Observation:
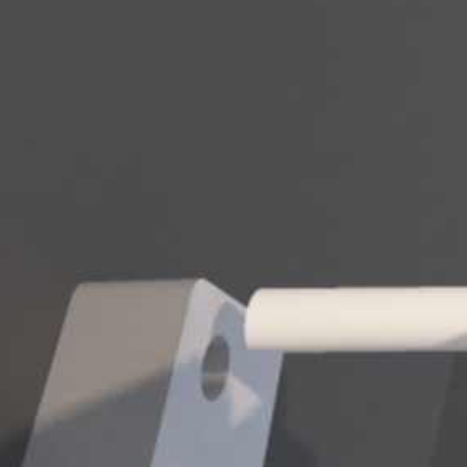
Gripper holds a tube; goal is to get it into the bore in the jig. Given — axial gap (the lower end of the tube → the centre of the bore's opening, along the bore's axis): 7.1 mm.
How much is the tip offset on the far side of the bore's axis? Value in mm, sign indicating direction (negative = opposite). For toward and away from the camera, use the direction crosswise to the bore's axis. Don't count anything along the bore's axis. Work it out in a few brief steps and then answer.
Tip at (258,320), bore at (215,367)
Gap along the axis ≈ 7.1 mm
Pushed straight in, it lands at (211,322)
Its miss has a component of 9.9 px toward the camera
Scale that way ≈ 2.96 px/mm
Offset = 9.9 / 2.96 = 3.3 mm
Answer: -3.3
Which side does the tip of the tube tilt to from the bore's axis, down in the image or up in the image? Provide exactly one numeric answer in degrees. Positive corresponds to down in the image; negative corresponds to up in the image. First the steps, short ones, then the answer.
Tip at (258,320)
20 mm back along its center line: (389,319)
If it were straight, that would be at (389,316)
The difference has a component of 3.1 px down in the image
At about 6.96 px/mm, that's 3.1 / 6.96 = 0.4 mm
Its rear end leans asin(0.4 / 20) = 1° that way, so its tip points up in the image
Answer: -1
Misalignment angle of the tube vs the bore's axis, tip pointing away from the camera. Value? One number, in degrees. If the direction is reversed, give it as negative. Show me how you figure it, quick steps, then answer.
Tip at (258,320)
20 mm back along its center line: (389,319)
If it were straight, that would be at (389,316)
The difference has a component of 0.3 px away from the camera
At about 1.94 px/mm, that's 0.3 / 1.94 = 0.2 mm
Its rear end leans asin(0.2 / 20) = 1° that way, so its tip points toward the camera
Answer: -1
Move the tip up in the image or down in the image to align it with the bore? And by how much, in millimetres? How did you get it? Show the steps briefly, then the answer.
Tip at (258,320), bore at (215,367)
Gap along the axis ≈ 7.1 mm
Pushed straight in, it lands at (211,322)
Its miss has a component of 46.4 px up in the image
Scale that way ≈ 7.03 px/mm
Offset = 46.4 / 7.03 = 6.6 mm
Answer: 6.6 mm down
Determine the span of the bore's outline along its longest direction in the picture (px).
67
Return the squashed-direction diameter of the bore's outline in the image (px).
27
